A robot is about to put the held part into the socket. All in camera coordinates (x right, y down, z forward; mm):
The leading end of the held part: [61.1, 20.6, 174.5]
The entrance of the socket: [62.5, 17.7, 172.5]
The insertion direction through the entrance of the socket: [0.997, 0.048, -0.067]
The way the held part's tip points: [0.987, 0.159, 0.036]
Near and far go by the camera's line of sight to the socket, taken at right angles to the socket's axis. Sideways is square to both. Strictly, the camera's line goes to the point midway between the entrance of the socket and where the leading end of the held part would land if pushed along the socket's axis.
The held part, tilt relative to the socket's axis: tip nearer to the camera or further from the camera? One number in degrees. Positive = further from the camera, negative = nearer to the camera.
6
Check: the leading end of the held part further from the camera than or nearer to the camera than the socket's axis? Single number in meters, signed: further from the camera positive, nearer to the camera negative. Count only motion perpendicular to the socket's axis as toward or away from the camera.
0.0022
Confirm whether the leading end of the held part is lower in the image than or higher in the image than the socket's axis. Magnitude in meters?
Lower, 0.0028 m
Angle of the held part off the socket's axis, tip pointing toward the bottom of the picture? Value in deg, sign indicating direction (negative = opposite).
6
